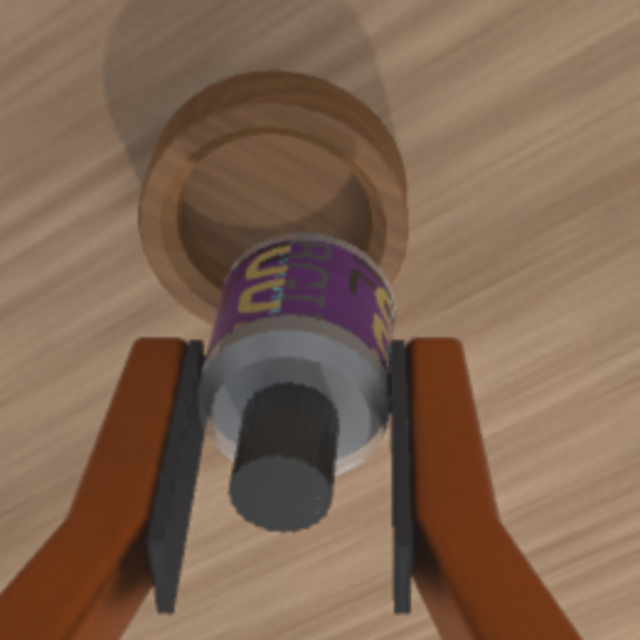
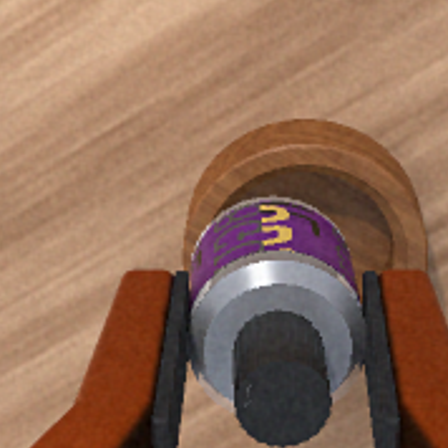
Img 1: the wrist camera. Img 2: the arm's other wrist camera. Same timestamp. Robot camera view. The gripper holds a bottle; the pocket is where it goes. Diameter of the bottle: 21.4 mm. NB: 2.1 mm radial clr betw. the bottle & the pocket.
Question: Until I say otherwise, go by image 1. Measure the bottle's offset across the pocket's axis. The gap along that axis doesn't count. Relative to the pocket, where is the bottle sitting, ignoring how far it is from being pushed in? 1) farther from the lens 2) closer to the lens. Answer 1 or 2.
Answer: 1
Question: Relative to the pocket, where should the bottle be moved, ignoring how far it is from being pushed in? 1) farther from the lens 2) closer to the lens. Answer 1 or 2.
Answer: 2
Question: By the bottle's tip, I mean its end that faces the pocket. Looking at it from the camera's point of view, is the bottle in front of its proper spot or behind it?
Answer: behind
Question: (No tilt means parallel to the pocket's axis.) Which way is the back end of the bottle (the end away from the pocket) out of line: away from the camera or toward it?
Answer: Away from the camera
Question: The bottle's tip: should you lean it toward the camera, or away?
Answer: away
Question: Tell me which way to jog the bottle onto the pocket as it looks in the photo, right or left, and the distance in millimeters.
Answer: Left, 5.4 millimeters
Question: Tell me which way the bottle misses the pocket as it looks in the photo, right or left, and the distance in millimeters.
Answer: Right, 5.4 millimeters
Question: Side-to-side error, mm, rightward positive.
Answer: 5.4 mm
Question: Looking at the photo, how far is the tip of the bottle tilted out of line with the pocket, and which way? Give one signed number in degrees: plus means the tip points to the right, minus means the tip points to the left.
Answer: 2°
